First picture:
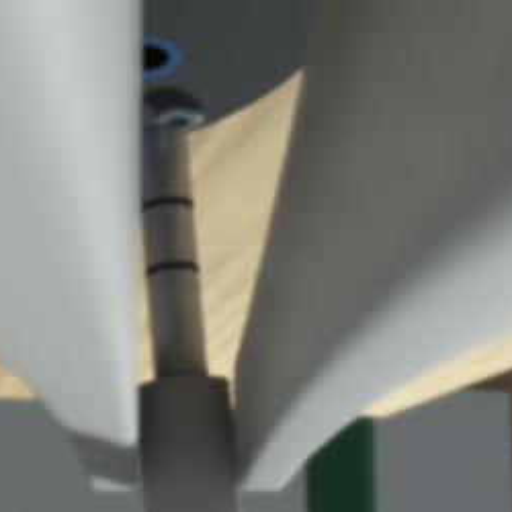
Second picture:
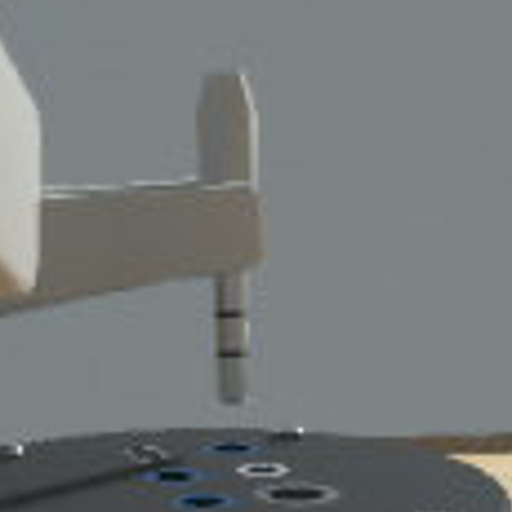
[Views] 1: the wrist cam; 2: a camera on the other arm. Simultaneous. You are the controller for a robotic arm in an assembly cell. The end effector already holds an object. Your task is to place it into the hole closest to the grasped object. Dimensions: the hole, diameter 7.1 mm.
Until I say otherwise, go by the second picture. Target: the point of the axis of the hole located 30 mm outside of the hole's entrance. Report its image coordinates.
(231, 291)
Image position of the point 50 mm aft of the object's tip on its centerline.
(226, 138)
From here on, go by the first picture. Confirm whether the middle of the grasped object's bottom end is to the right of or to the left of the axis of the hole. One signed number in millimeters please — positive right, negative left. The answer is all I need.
2.4
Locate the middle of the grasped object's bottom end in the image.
(160, 131)
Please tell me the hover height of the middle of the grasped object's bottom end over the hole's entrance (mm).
8.4 mm
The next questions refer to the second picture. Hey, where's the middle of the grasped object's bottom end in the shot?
(233, 402)
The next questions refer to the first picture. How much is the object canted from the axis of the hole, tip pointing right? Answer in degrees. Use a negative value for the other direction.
-4.5
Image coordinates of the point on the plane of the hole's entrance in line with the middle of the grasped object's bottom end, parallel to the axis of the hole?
(160, 62)
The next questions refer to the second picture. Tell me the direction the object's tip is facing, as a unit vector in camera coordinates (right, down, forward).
[0.02, 1.00, 0.06]
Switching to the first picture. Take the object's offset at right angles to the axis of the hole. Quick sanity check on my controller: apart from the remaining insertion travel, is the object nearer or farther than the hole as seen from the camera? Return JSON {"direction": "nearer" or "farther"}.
{"direction": "farther"}
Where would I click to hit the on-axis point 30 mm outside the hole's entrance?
(139, 310)
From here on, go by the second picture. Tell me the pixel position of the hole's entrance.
(231, 448)
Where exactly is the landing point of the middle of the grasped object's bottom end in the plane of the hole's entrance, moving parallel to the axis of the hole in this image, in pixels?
(233, 445)
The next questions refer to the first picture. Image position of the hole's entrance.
(139, 57)
